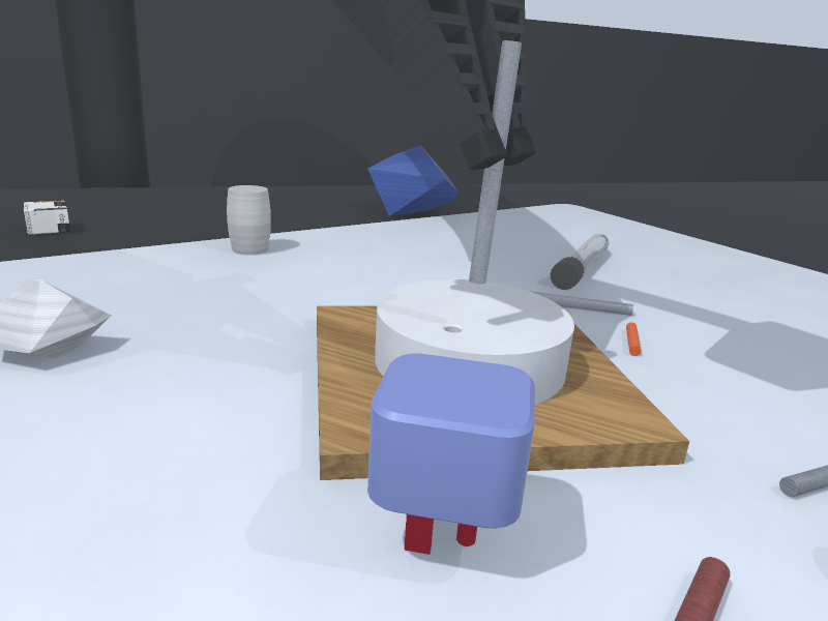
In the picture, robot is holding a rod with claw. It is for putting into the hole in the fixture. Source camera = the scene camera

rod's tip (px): [477, 281]
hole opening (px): [453, 328]
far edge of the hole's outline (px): [453, 324]
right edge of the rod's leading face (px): [485, 282]
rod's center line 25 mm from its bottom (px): [488, 204]
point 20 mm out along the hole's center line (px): [458, 270]
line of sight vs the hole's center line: 67°
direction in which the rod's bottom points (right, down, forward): [-0.11, 0.94, 0.32]
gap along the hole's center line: 16 mm
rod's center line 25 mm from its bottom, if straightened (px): [485, 205]
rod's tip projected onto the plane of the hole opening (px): [472, 327]
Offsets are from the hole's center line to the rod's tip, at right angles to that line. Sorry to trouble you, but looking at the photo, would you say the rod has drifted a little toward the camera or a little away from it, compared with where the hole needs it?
away
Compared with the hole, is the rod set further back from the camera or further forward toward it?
Further back
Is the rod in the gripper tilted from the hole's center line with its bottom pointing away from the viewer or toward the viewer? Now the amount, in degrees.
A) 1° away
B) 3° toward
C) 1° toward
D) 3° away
B
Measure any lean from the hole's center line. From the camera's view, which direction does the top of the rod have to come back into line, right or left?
Left
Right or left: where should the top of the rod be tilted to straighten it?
left
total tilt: 4°
